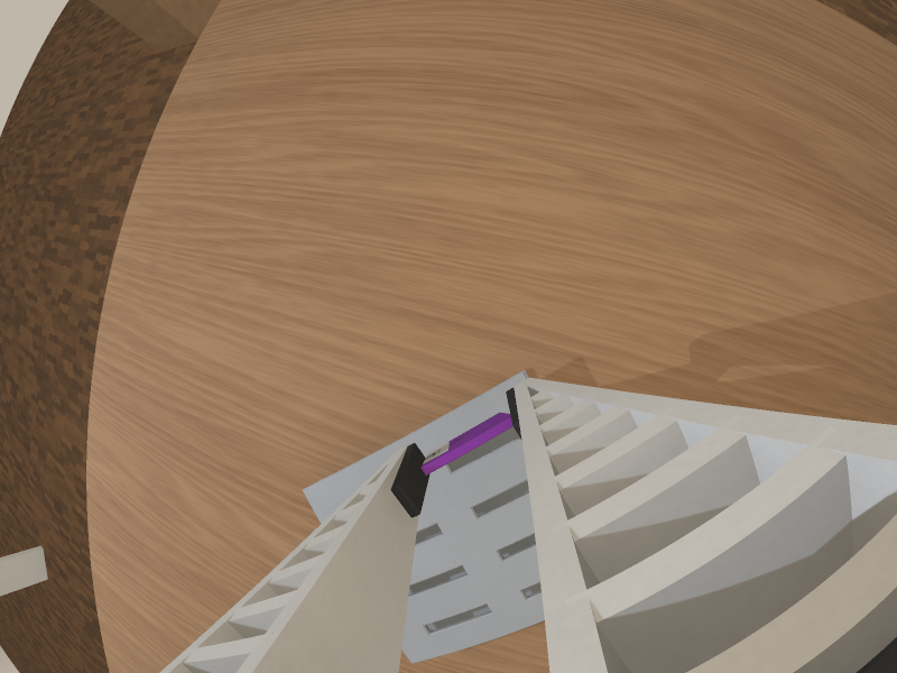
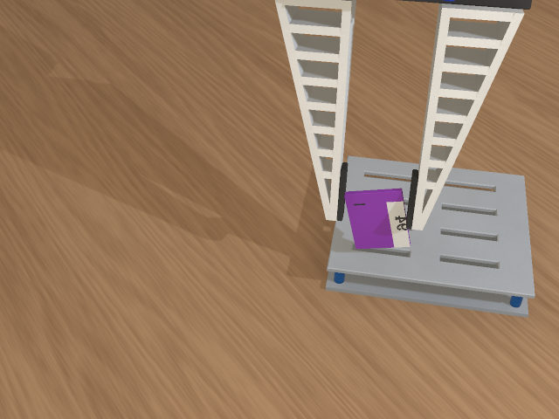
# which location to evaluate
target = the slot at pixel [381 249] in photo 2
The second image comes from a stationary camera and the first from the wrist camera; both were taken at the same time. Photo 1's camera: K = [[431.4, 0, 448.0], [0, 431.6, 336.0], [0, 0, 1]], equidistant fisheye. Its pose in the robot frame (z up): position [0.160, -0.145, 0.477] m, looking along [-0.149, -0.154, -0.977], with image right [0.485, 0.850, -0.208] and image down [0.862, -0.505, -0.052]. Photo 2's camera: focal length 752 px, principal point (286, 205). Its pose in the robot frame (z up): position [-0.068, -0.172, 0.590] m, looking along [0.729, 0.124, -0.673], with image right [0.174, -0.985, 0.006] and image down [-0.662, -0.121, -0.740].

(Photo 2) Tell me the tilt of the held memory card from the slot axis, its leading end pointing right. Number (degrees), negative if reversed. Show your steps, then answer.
Leading end at (383, 246)
30 mm back along its center line: (373, 194)
If it were straight, that would be at (389, 195)
The difference has a component of 16.4 px left
At about 2.43 px/mm, that's 16.4 / 2.43 = 6.7 mm
Its back end leans asin(6.7 / 30) = 13° that way, so its leading end points right
Answer: 13

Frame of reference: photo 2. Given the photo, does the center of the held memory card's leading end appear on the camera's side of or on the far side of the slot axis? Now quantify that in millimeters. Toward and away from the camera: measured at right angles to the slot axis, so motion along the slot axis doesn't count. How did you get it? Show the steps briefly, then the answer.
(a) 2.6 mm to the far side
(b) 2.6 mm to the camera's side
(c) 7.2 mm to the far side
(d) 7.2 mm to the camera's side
Photo 2: leading end at (383, 246), slot at (381, 249)
Photo 1: leading end at (465, 435), slot at (483, 449)
Let g be the gap along the axis, d the offset away from photo 2's camera, and s the offset to the right in photo 2
s ≈ 0.7 mm
In photo 2 it looks 1.5 mm out along the axis: 0.71 g + 0.71 d = 1.5
In photo 1 it looks -6.6 mm across the axis (right is positive): 0.87 d - 0.5 s = -6.6
Solving: g = 9.3 mm, d = -7.2 mm
Answer: d

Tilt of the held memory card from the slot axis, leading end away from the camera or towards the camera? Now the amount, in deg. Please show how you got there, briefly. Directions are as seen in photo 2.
Leading end at (383, 246)
30 mm back along its center line: (373, 194)
If it were straight, that would be at (389, 195)
The difference has a component of 0.2 px away from the camera
At about 1.58 px/mm, that's 0.2 / 1.58 = 0.1 mm
Its back end leans asin(0.1 / 30) = 0° that way
Answer: 0 degrees
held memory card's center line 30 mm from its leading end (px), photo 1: (470, 444)
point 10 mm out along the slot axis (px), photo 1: (479, 456)
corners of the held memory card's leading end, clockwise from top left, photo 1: (428, 452), (499, 412), (502, 418), (432, 458)
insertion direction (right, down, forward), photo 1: [0.21, 0.05, 0.98]
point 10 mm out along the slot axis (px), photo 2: (383, 234)
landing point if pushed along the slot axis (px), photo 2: (381, 261)
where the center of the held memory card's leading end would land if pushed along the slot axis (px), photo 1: (470, 430)

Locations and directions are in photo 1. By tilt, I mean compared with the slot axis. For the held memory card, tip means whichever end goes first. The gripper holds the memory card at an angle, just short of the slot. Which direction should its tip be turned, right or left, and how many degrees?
Right, 11 degrees

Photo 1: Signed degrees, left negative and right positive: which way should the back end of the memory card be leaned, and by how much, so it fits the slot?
-11°
